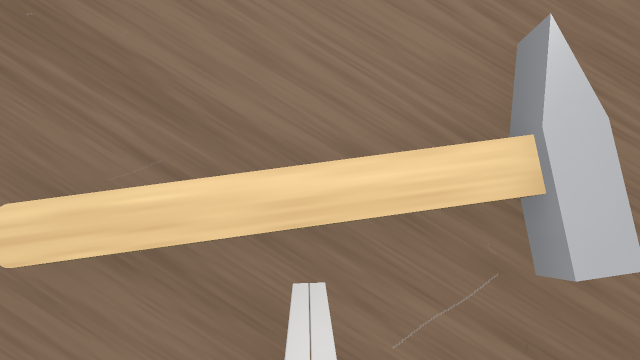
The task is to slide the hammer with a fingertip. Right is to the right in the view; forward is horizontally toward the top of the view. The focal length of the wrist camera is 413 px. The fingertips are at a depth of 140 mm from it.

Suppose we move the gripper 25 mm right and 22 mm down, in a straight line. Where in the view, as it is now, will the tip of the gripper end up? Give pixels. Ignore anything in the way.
(373, 289)

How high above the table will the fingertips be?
-10 mm

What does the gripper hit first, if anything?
The table

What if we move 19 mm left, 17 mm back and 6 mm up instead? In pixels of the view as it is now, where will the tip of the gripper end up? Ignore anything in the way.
(249, 355)

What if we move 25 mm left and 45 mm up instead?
(202, 325)
